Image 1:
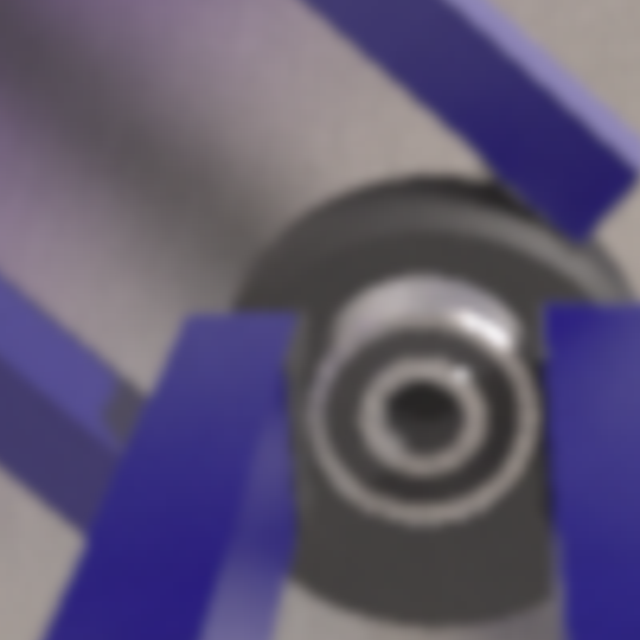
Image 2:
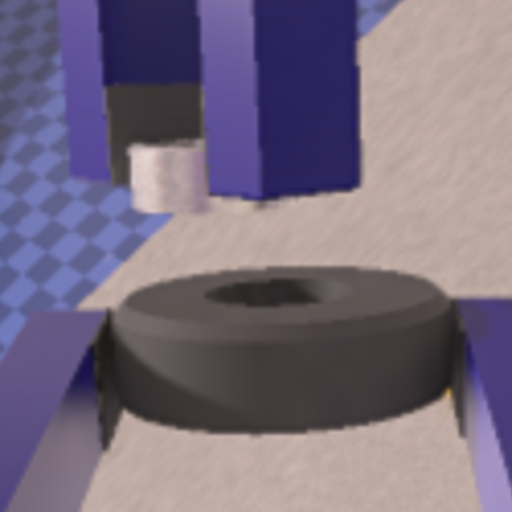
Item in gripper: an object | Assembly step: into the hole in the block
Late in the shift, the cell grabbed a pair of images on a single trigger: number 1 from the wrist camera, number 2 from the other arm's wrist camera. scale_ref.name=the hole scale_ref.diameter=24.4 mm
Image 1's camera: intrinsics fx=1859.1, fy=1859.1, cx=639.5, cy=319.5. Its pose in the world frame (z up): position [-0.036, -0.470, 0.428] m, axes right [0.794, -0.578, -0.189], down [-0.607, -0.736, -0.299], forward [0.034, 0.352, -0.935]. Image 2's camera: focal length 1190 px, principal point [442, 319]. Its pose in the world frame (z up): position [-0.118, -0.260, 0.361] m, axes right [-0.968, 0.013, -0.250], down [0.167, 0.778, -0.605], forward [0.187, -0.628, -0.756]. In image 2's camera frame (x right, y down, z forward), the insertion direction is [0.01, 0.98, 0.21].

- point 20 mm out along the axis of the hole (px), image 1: [432, 503]
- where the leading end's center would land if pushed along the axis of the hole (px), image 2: [219, 303]
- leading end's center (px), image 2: [214, 204]
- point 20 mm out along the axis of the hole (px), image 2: [273, 170]
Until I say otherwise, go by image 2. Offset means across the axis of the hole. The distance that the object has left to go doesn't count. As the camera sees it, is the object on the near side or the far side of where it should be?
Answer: the near side
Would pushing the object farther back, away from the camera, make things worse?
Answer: No
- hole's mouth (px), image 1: [438, 428]
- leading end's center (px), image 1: [426, 383]
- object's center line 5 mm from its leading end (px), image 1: [424, 401]
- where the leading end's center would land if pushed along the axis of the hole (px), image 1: [431, 331]
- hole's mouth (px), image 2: [279, 291]
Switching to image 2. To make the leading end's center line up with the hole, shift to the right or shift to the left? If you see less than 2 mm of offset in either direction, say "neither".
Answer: right
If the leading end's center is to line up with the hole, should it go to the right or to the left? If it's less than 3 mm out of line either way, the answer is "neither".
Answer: right
